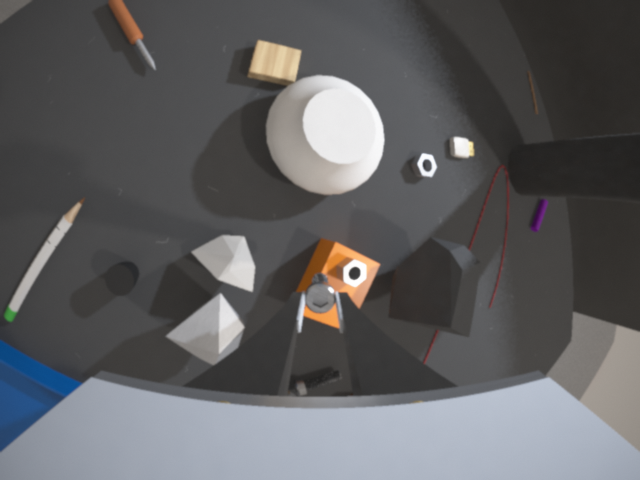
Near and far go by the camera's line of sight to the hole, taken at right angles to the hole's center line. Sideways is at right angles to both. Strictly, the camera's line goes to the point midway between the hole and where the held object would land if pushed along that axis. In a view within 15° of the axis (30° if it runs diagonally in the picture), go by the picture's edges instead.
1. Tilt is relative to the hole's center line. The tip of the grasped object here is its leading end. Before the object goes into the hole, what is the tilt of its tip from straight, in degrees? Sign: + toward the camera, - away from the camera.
-17.4°
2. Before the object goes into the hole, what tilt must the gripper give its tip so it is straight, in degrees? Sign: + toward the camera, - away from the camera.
+17.4°
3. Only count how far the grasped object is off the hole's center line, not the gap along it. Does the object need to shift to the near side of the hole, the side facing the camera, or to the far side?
far
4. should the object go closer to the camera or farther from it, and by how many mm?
farther from the camera, 24 mm
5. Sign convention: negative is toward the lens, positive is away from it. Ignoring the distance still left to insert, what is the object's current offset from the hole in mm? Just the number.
-24
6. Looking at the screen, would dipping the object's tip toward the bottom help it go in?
Yes
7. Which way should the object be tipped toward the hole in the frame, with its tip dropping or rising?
dropping
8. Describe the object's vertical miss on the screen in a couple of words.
Too far down
